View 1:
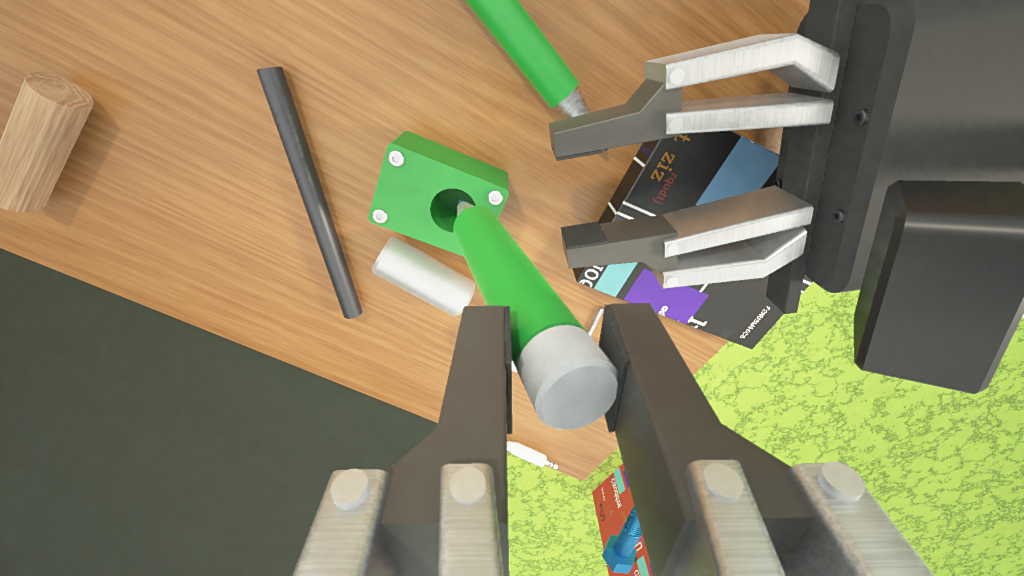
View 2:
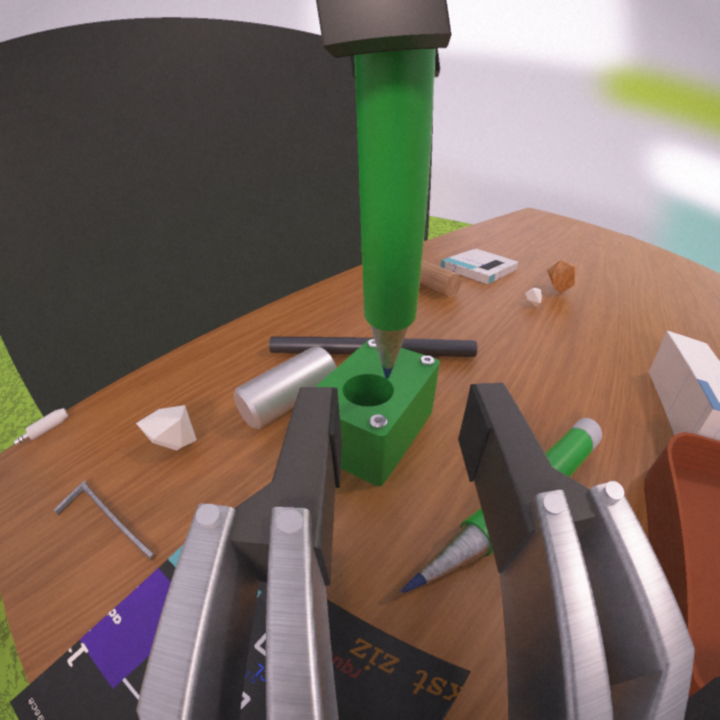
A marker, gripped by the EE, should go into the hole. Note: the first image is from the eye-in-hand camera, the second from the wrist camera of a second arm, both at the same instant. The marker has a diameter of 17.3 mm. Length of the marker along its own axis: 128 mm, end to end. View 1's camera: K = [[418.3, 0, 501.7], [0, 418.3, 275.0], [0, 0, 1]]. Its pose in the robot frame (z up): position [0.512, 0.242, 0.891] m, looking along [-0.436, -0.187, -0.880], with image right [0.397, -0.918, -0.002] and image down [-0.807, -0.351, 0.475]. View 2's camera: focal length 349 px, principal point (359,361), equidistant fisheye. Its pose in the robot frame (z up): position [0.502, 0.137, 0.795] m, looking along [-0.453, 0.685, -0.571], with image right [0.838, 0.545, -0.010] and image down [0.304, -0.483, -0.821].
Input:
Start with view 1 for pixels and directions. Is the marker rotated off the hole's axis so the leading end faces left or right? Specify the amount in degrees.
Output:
14° left
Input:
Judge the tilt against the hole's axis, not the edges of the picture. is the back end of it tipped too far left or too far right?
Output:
right
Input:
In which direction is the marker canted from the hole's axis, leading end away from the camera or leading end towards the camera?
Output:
Away
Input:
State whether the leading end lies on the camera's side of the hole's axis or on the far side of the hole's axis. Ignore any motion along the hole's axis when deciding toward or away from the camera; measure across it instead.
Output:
Camera's side
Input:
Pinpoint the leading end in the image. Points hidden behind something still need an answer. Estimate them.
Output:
(459,201)
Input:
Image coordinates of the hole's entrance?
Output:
(453,211)
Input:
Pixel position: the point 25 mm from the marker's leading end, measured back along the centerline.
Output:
(470,219)
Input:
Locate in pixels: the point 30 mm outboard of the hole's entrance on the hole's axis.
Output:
(445,235)
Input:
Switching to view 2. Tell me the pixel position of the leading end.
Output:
(387,377)
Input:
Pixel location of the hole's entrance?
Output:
(368,389)
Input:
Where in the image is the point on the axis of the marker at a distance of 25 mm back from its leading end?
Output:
(389,333)
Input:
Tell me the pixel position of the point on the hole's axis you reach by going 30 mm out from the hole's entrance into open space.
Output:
(368,329)
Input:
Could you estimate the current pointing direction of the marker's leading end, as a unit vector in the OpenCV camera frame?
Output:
[0.03, 0.64, 0.77]
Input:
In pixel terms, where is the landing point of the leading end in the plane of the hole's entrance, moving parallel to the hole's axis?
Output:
(386,398)
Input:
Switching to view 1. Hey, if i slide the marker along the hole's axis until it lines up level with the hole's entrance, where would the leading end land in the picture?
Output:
(462,194)
